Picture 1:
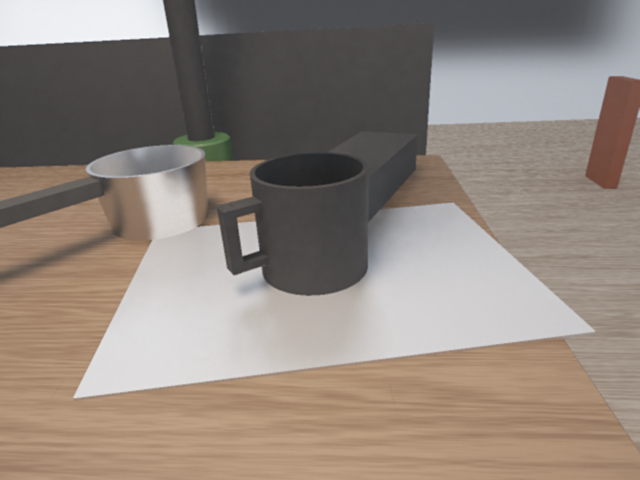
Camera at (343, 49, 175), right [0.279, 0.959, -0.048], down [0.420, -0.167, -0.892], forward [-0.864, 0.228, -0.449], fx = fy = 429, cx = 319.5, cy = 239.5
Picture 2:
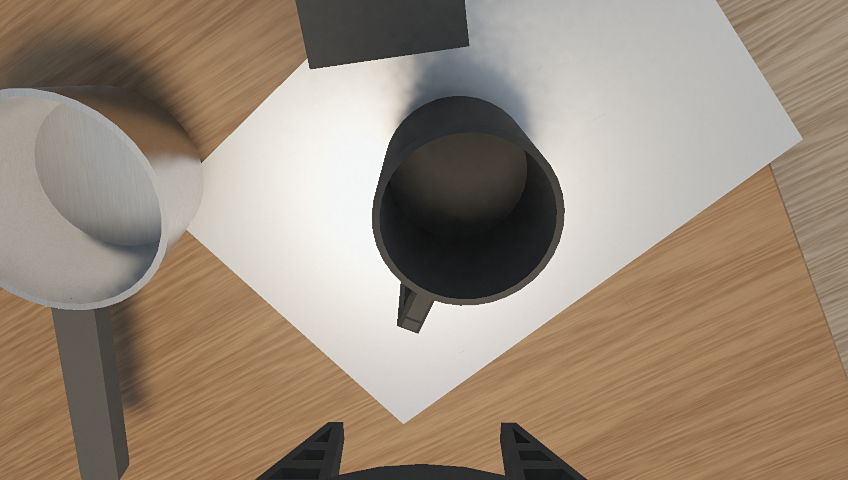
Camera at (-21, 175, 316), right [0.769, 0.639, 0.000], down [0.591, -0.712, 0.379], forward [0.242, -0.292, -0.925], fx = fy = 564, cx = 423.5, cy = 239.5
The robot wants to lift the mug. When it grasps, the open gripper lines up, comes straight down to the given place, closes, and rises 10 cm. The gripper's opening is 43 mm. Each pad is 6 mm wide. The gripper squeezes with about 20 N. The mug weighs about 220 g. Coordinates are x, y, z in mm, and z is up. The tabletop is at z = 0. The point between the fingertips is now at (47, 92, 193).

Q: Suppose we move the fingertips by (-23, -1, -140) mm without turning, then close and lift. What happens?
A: It's held firmly, and lifts cleanly.

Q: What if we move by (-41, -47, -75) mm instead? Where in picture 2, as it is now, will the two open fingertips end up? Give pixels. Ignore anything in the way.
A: (217, 322) and (323, 322)

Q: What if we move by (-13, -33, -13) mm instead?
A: (249, 445) and (389, 446)
